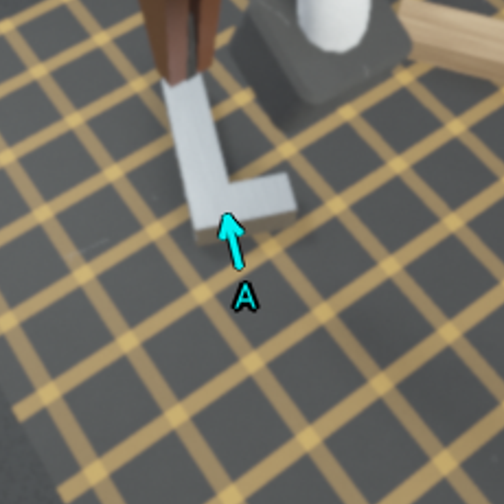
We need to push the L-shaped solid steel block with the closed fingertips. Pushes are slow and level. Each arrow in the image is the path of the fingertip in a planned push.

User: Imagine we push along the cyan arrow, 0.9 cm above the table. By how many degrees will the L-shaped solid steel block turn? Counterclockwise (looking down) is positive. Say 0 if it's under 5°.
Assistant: 0
